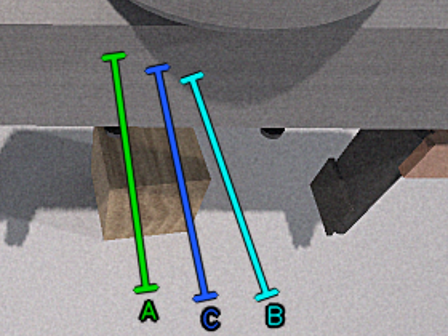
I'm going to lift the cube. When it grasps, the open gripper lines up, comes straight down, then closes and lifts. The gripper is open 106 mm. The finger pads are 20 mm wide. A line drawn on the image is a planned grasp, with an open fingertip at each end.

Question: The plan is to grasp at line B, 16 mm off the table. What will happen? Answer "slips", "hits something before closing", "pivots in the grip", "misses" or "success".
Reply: misses
